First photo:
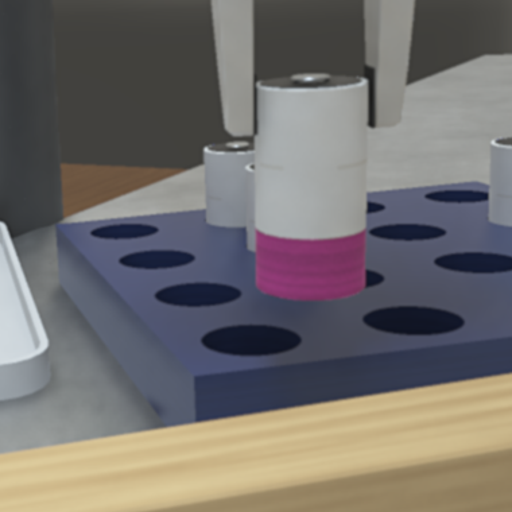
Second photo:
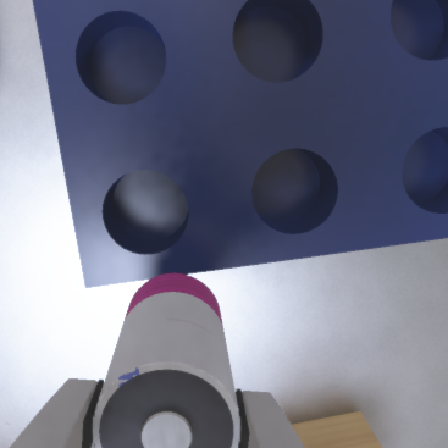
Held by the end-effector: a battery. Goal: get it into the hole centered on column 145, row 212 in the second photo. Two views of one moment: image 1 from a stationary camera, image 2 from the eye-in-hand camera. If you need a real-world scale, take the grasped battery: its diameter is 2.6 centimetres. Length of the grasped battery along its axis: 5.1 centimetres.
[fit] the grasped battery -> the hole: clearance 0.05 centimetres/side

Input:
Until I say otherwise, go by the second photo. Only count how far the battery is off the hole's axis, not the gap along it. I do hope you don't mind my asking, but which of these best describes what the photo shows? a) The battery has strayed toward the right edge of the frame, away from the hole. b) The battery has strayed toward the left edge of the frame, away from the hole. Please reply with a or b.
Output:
a
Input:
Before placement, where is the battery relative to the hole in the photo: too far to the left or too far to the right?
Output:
It's too far to the right.
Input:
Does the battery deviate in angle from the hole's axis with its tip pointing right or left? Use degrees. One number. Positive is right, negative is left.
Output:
0
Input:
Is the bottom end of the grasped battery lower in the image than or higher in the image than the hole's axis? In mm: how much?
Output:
25.8 mm lower
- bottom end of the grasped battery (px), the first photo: [309, 285]
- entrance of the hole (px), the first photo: [250, 339]
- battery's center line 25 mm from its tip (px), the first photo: [310, 185]
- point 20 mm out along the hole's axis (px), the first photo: [249, 268]
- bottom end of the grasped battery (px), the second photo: [173, 317]
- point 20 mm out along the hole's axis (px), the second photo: [138, 224]
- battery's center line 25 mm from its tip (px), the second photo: [171, 361]
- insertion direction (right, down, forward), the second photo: [-0.01, -0.15, 0.99]
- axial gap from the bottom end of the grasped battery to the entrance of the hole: 21.8 mm
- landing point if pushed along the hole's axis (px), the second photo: [176, 291]
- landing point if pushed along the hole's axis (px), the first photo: [310, 369]
